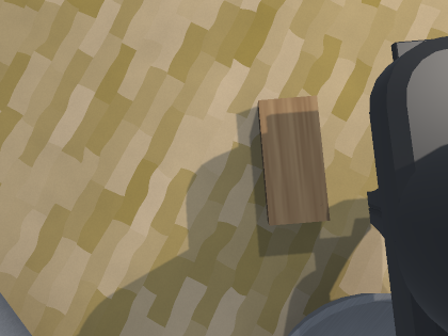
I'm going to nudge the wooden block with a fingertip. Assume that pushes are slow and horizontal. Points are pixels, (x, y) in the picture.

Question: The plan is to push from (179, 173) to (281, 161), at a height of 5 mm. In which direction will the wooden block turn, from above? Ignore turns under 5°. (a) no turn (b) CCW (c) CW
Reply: a
